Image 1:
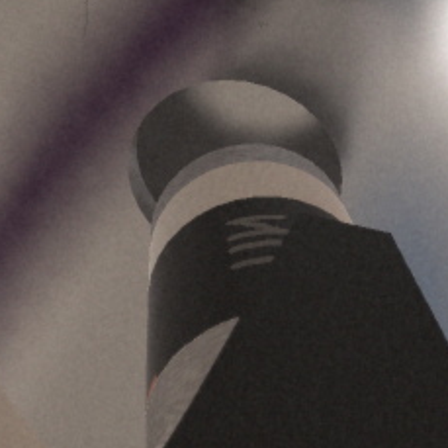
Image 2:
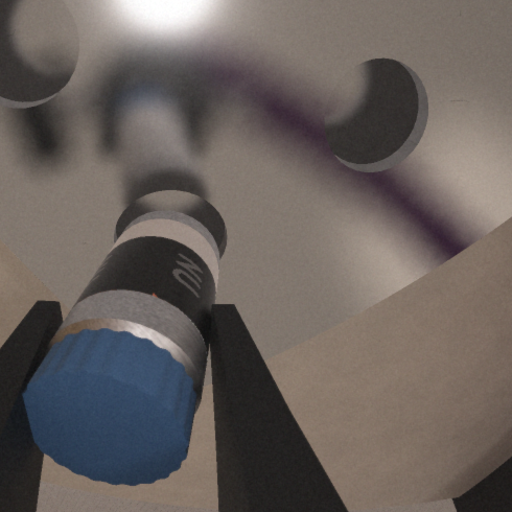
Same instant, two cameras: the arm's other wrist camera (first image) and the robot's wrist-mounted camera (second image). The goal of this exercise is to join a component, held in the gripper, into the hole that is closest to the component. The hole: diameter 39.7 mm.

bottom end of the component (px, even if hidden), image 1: (248, 230)
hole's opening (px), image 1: (233, 179)
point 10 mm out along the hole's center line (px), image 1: (226, 209)
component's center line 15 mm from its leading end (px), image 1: (257, 275)
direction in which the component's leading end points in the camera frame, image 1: [-0.18, -0.34, 0.92]
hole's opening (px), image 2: (170, 240)
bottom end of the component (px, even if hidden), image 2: (168, 256)
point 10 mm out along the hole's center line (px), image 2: (170, 257)
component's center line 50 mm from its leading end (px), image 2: (131, 356)
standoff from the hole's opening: 15.7 mm
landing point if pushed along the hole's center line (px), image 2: (168, 230)
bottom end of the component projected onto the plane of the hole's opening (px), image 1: (258, 181)
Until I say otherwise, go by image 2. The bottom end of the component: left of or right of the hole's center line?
left
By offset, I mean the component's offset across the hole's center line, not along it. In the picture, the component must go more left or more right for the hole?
More right
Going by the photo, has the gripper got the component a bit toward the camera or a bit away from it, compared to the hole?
A bit toward the camera, 4.5 mm.
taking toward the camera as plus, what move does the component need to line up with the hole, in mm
-4.5 mm
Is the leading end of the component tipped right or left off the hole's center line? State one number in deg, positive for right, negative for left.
9
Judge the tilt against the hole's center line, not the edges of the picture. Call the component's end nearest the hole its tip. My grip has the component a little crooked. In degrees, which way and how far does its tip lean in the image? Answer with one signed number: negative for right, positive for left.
-9°
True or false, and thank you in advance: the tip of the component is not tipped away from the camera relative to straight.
False
